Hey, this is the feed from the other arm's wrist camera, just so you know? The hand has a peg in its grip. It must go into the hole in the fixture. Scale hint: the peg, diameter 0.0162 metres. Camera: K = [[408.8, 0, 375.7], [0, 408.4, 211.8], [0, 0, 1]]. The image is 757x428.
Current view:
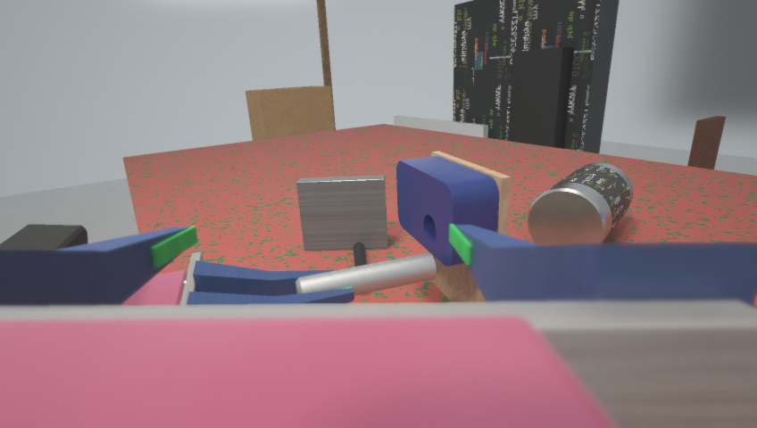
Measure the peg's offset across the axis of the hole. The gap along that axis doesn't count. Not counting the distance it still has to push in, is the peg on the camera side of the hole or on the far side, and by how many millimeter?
On the camera side, 5 mm.
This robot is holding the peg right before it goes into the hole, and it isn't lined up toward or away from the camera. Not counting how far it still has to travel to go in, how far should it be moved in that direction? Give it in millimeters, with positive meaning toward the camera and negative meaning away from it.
-5 mm
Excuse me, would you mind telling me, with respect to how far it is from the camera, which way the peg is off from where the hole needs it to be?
Too near the camera
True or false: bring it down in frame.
False
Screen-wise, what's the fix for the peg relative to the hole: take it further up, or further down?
Take it further up on the screen.
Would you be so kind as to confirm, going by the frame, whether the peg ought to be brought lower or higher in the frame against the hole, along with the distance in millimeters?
Higher, 23 mm
